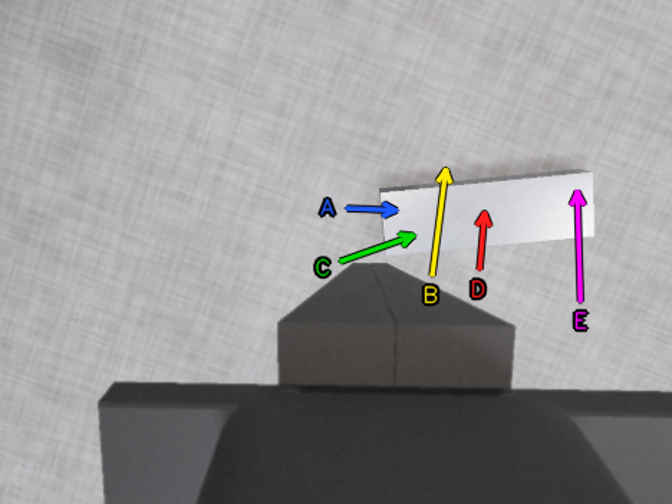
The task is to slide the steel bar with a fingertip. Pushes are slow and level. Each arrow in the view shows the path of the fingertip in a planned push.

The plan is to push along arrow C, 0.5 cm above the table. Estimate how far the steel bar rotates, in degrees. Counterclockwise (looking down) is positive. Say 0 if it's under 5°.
0
